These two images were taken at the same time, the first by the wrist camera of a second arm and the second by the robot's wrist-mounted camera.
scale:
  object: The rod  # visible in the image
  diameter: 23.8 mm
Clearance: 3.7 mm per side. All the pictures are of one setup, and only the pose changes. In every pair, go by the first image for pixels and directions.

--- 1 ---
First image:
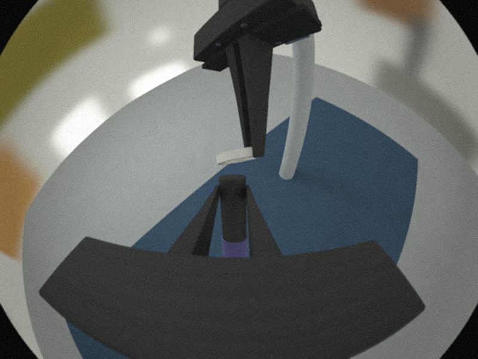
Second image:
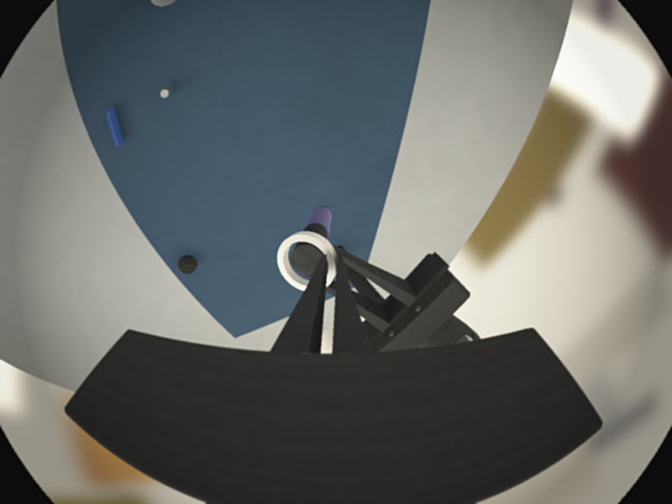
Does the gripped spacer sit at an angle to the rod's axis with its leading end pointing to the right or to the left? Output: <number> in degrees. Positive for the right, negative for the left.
9
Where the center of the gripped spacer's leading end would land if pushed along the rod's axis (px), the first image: (240, 176)
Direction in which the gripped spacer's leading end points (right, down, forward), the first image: [0.19, 0.98, 0.03]

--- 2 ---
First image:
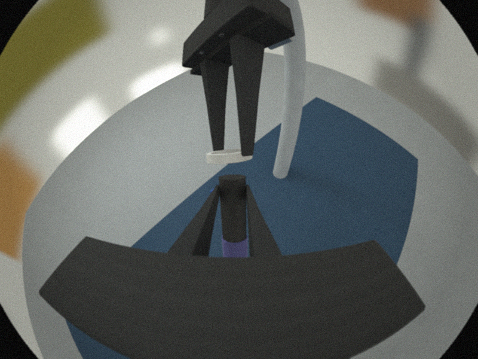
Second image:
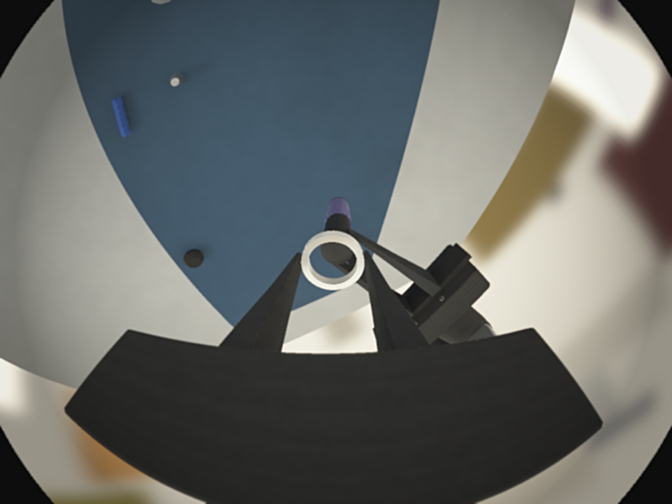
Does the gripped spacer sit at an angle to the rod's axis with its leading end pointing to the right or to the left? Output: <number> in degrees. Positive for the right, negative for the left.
4
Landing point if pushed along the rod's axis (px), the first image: (230, 176)
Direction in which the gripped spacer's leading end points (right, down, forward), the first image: [0.09, 0.96, 0.27]

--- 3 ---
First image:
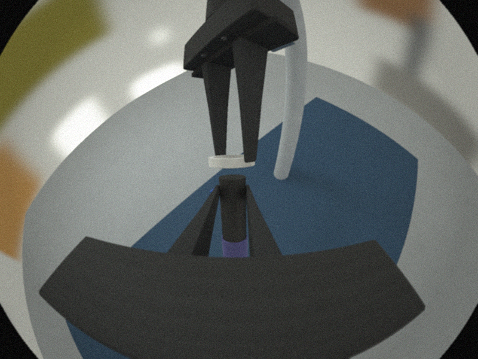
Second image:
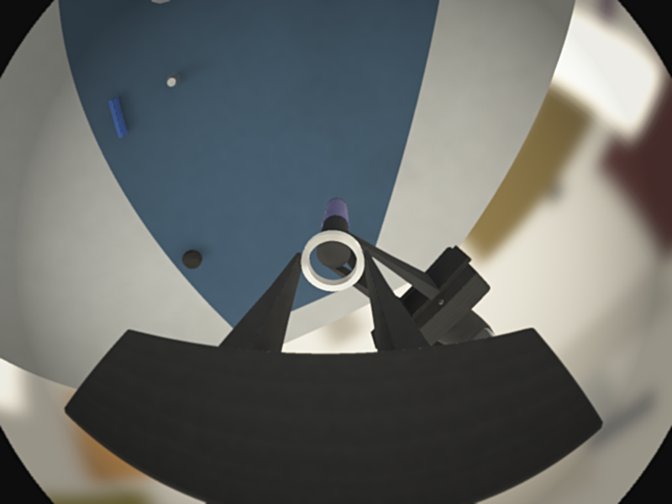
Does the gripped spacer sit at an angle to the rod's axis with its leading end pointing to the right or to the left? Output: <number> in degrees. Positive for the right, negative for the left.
0
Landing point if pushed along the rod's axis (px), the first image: (232, 176)
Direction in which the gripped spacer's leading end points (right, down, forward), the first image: [0.02, 0.97, 0.22]

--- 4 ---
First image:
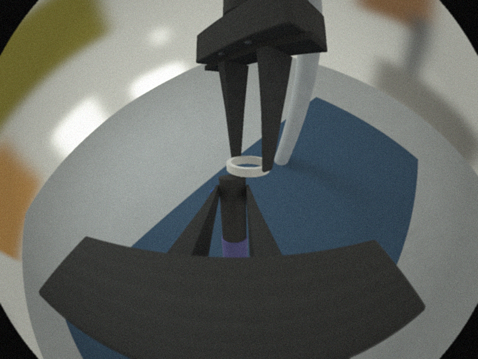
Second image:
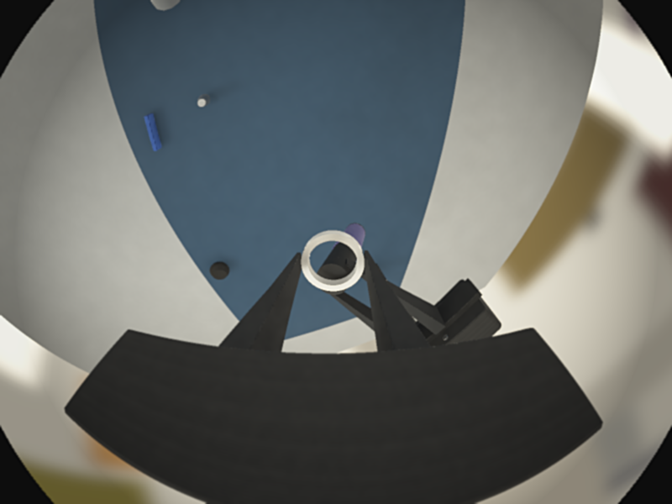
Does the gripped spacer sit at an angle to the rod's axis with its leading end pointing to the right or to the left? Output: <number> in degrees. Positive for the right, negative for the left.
-2
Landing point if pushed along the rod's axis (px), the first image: (248, 174)
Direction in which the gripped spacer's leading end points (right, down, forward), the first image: [0.00, 0.92, 0.40]
